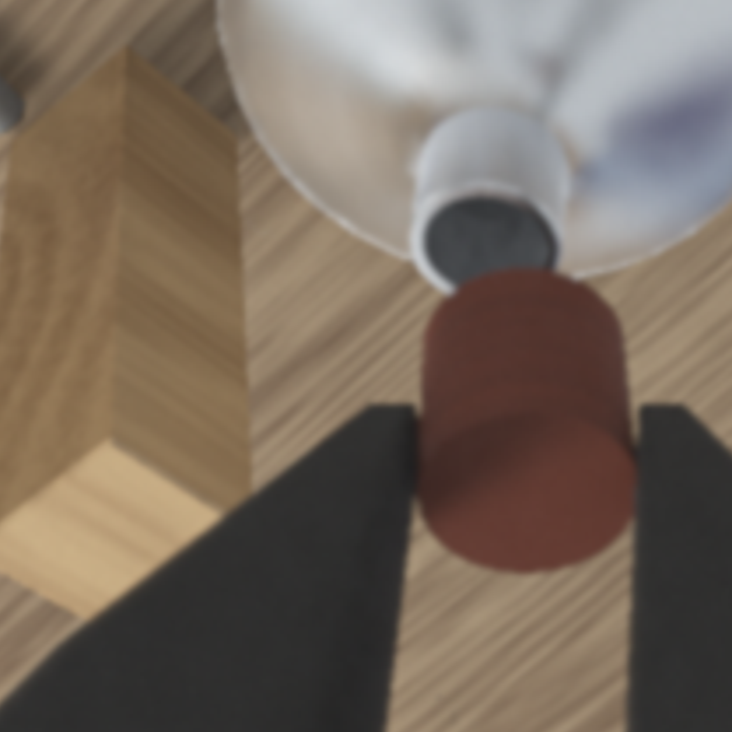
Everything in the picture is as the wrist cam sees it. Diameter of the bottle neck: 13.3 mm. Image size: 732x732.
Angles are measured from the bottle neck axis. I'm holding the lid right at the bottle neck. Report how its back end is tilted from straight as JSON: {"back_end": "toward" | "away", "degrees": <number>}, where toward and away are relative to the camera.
{"back_end": "toward", "degrees": 2.7}

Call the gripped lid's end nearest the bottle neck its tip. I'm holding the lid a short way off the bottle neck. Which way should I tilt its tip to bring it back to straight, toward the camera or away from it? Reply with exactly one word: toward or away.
toward

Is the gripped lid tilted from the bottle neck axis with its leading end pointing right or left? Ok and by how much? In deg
4.9° left

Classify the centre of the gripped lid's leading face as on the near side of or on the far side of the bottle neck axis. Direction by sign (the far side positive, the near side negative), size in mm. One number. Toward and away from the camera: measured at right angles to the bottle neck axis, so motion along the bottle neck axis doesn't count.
5.9

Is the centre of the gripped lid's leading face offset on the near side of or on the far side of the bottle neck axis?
Far side
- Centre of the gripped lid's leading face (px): (523, 347)
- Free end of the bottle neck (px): (484, 246)
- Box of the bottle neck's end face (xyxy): [407, 184, 561, 305]
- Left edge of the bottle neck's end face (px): (407, 236)
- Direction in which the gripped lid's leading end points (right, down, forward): [-0.09, -0.65, 0.76]
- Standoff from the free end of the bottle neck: 5.7 mm
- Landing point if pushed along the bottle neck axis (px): (528, 305)
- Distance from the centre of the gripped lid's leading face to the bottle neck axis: 7.4 mm
